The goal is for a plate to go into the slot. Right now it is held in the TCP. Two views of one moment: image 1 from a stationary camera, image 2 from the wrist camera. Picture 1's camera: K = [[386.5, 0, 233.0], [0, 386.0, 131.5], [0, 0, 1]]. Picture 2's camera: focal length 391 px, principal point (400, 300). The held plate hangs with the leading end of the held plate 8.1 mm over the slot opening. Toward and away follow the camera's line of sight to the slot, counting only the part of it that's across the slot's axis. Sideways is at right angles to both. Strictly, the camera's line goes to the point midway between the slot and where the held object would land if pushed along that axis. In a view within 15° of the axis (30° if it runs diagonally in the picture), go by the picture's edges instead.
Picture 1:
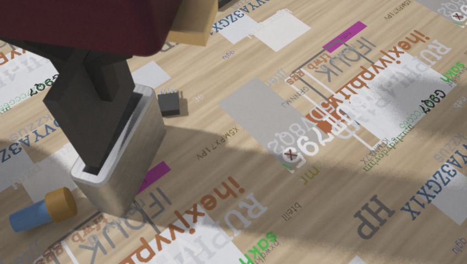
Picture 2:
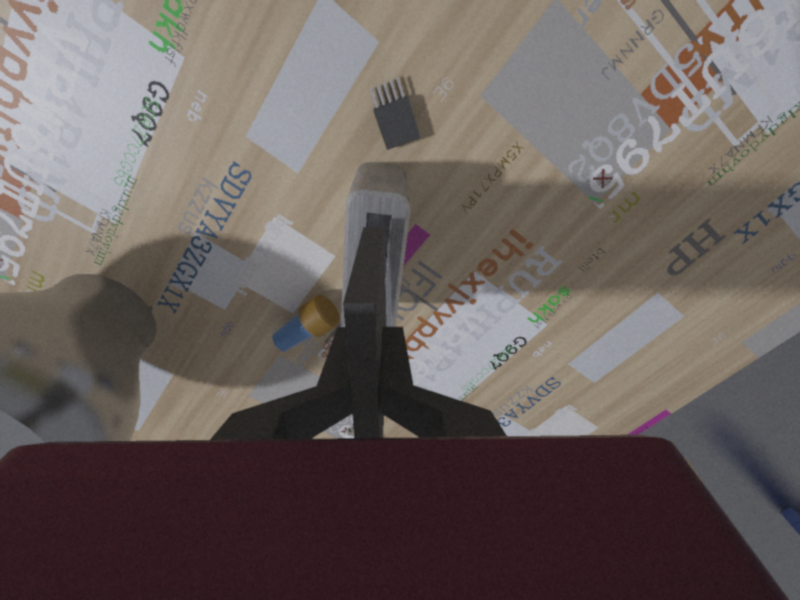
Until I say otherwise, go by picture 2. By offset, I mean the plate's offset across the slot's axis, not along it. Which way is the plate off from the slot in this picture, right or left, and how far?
Right, 1.4 mm
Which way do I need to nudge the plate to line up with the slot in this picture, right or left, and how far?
Left, 1.4 mm
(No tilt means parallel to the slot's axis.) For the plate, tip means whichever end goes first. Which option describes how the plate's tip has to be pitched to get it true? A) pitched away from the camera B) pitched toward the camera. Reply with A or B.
B
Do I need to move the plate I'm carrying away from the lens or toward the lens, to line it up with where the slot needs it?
I need to move it toward the lens.
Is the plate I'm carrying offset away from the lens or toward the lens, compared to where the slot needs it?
It's offset away from the lens.
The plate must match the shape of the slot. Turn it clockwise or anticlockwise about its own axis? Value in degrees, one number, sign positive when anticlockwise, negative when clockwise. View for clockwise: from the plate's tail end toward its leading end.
-6
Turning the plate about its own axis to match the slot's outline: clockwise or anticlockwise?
clockwise
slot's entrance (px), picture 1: (114, 130)
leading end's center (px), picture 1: (112, 123)
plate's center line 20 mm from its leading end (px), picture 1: (100, 98)
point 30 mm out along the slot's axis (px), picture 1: (97, 94)
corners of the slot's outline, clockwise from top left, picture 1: (129, 90), (143, 94), (97, 175), (82, 171)
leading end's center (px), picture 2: (376, 299)
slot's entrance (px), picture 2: (373, 286)
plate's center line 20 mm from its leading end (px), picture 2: (372, 332)
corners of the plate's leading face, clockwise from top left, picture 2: (363, 226), (384, 226), (387, 359), (369, 359)
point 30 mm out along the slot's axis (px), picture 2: (368, 335)
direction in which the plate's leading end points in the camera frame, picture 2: [0.00, -0.49, 0.87]
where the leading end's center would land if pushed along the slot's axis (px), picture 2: (377, 288)
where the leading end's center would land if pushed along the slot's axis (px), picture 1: (116, 131)
